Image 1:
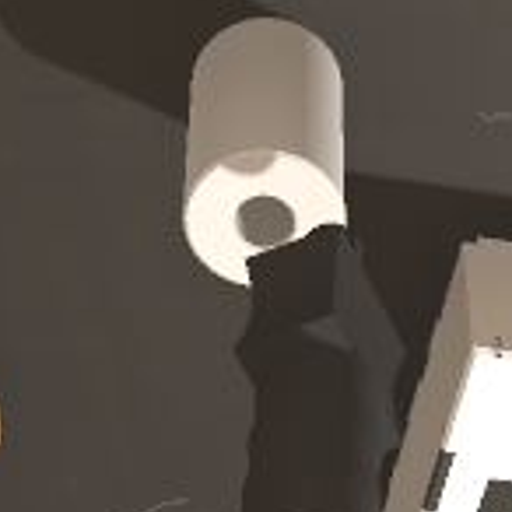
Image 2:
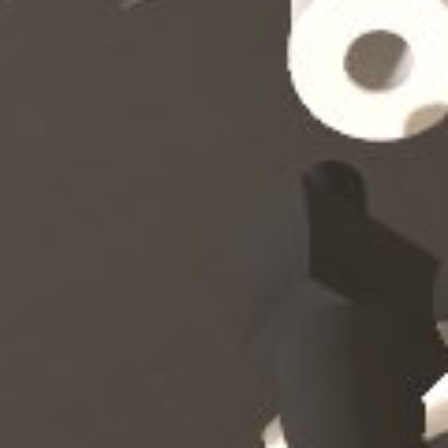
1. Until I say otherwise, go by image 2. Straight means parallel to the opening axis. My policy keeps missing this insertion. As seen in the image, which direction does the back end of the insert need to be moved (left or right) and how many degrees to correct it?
Left, 4.0 degrees

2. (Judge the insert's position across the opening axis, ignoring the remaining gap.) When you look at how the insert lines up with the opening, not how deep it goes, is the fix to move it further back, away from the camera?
No

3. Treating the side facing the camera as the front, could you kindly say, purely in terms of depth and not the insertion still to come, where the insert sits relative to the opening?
Behind it

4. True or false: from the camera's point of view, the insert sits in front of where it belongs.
False

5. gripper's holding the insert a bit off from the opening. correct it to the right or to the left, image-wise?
to the right

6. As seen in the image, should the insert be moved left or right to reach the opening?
Right
